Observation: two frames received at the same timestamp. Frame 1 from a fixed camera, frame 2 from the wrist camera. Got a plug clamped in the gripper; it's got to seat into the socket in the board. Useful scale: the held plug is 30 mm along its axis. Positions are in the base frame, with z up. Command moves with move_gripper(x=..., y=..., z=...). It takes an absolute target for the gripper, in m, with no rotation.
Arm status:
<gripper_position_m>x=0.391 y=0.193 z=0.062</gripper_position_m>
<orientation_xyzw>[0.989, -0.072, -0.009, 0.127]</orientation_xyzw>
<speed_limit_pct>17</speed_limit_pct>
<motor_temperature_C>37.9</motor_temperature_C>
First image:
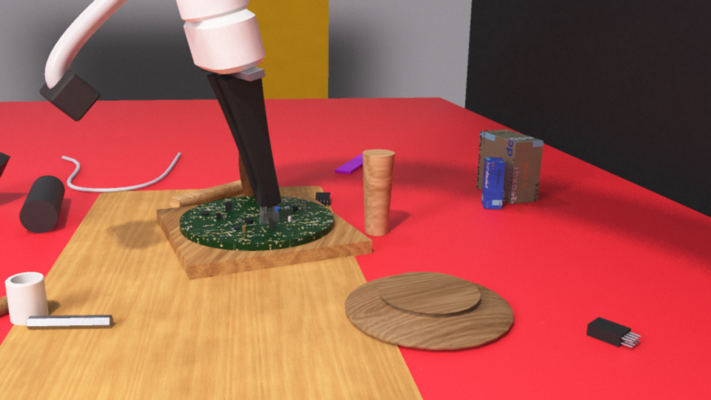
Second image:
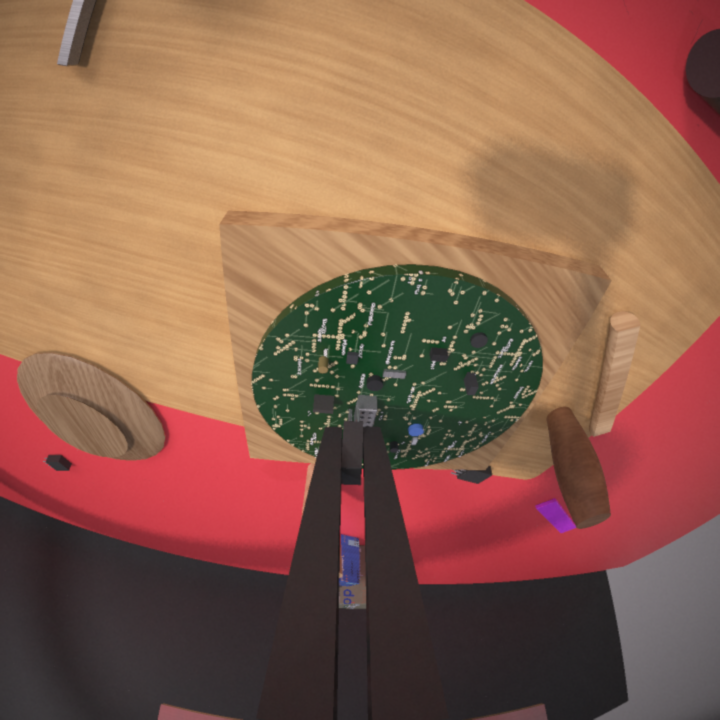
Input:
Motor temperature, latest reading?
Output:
37.9 C
